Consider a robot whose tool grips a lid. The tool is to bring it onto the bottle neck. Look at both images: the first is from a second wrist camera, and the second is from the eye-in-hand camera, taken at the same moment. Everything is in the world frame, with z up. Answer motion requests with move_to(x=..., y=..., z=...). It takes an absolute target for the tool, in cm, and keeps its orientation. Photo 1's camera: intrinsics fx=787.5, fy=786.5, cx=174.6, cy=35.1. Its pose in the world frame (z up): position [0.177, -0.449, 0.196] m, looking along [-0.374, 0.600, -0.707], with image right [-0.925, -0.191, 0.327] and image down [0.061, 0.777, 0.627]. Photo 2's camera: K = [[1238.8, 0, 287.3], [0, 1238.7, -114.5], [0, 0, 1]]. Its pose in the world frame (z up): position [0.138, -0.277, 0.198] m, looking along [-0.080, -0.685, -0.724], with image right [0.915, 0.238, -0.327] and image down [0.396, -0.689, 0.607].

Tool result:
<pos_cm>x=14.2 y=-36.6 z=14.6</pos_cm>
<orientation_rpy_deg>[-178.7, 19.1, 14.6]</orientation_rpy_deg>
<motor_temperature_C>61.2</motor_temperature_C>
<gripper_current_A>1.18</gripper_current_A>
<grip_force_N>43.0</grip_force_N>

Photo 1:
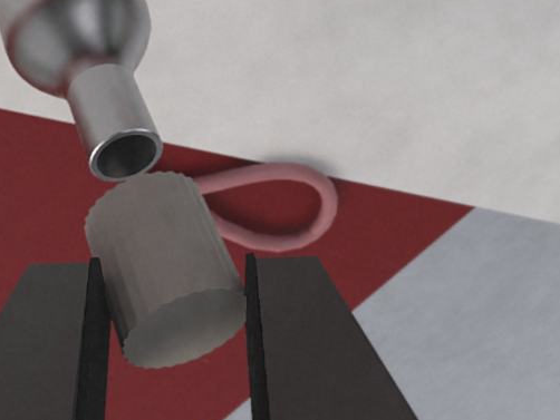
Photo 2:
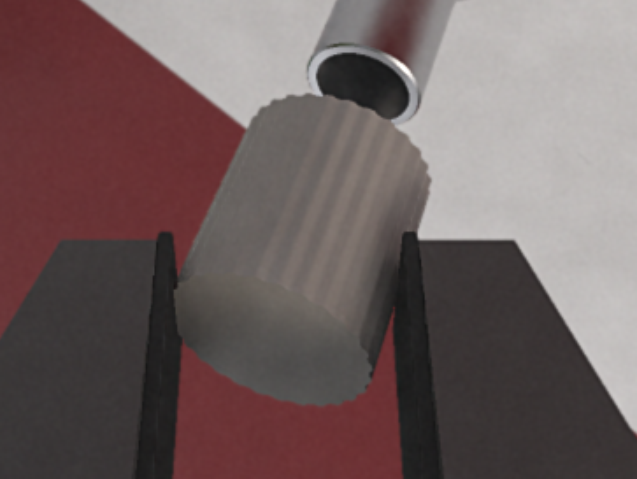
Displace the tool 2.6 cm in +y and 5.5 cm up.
move_to(x=14.2, y=-34.0, z=20.1)
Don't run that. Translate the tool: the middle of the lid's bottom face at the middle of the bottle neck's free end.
move_to(x=14.2, y=-36.7, z=13.7)
